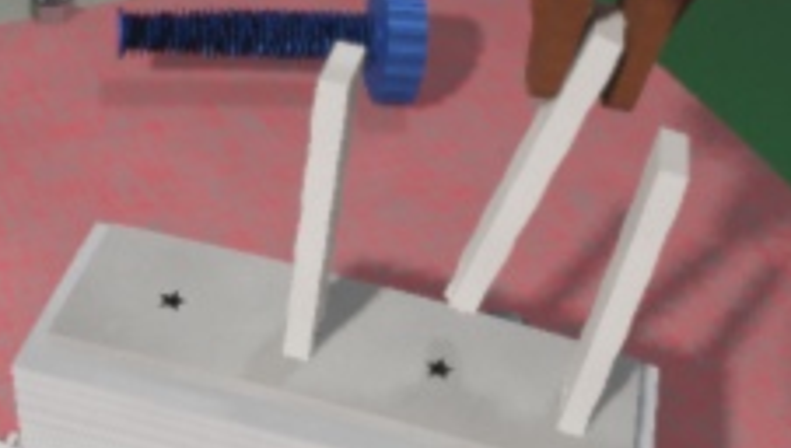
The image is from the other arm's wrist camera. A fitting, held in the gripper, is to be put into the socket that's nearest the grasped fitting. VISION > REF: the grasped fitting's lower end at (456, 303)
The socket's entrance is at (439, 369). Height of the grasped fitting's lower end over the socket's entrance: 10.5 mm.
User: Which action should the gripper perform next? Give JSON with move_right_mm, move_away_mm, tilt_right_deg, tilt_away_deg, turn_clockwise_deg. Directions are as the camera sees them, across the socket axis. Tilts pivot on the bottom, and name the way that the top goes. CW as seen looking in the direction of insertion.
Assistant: {"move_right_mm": 0.0, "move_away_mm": -5.5, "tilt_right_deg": -10, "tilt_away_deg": 0, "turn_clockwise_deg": 0}

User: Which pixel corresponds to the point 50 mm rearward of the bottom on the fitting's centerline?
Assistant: (584, 70)

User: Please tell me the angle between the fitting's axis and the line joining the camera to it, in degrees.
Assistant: 49.2°

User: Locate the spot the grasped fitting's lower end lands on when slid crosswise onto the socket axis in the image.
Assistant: (451, 324)

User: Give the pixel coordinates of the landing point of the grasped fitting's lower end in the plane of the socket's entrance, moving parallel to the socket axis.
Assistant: (444, 347)
